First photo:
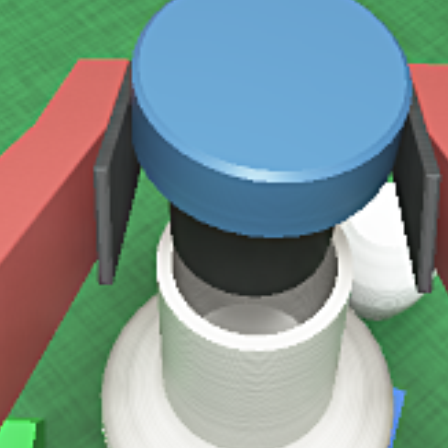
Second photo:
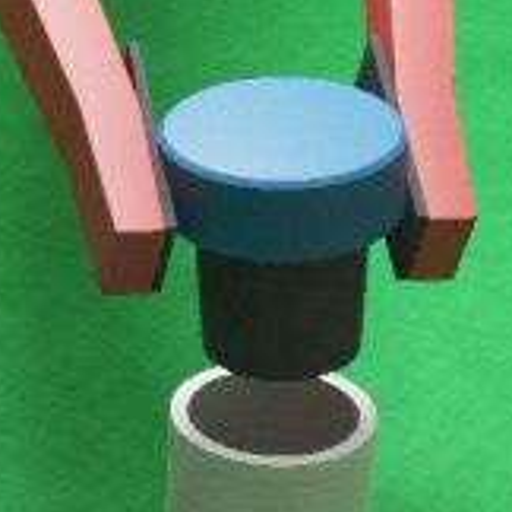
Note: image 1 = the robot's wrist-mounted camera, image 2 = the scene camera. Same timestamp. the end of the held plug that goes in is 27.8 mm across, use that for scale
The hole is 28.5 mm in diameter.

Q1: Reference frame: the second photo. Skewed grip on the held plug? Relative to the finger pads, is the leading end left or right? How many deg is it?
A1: Right, 4.7°
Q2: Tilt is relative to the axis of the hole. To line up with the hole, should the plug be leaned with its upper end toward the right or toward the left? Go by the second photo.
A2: Its upper end should be leaned toward the right.
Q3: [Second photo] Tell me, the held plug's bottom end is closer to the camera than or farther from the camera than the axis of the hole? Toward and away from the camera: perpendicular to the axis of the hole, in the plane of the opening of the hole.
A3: Farther
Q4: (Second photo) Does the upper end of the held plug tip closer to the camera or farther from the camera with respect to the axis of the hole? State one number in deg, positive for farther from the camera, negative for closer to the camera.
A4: -1.5
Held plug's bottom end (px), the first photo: (250, 227)
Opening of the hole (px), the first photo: (254, 261)
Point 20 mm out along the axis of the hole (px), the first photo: (258, 190)
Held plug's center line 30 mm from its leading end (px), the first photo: (267, 104)
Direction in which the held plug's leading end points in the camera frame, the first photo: [-0.05, 0.68, 0.73]
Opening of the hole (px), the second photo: (273, 411)
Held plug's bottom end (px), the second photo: (281, 341)
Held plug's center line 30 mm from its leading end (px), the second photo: (282, 173)
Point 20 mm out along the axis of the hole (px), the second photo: (279, 302)
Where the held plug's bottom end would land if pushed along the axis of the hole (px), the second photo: (277, 406)
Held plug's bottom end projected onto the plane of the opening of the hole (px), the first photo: (248, 268)
